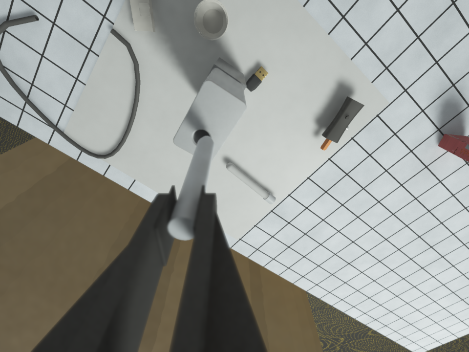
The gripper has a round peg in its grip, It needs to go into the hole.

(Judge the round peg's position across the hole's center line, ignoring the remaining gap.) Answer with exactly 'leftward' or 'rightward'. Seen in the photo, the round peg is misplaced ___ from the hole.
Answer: rightward
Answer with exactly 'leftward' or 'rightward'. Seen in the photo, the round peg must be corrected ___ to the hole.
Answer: leftward
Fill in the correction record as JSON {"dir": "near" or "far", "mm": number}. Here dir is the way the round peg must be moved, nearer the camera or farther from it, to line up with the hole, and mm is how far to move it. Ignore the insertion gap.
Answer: {"dir": "far", "mm": 2}
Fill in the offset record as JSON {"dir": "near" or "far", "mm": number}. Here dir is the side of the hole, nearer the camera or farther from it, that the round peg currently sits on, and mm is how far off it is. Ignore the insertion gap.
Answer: {"dir": "near", "mm": 2}
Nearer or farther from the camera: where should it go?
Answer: farther
